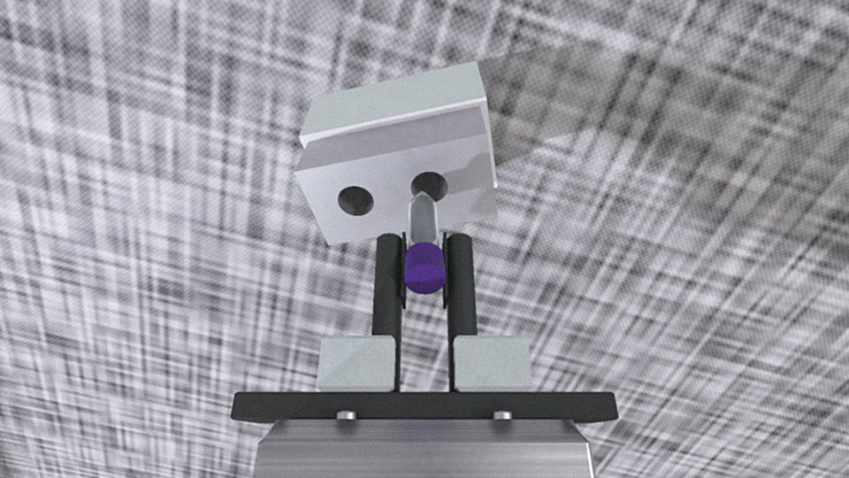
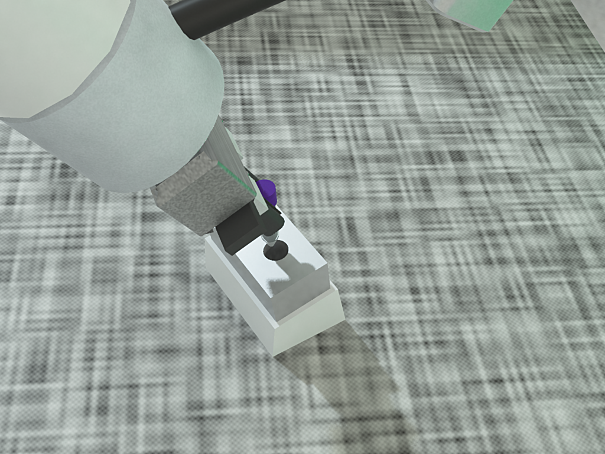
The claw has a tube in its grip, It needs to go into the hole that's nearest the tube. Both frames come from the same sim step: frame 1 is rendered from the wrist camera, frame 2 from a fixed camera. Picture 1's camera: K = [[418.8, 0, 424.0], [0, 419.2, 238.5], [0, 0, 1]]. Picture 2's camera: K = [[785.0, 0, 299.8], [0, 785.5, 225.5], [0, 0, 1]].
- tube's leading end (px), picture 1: x=422, y=194
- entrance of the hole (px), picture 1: x=429, y=187
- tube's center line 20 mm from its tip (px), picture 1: x=423, y=227
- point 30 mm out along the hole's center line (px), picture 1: x=430, y=243
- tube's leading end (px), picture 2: x=271, y=244
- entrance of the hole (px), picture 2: x=275, y=250
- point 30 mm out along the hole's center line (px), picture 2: x=268, y=212
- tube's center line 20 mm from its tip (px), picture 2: x=268, y=220
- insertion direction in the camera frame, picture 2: [0.10, 0.61, 0.79]
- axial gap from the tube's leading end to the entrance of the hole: 2.1 mm
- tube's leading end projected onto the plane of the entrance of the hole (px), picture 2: x=271, y=247
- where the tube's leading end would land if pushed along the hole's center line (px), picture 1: x=422, y=190

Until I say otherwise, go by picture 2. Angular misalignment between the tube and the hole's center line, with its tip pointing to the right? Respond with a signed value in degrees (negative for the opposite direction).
-2.6

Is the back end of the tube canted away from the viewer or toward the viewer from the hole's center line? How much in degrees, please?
0.8° toward

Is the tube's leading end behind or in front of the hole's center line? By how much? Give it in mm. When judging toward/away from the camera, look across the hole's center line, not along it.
2.2 mm behind

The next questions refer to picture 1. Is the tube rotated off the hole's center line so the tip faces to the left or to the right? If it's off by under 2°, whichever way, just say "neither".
neither
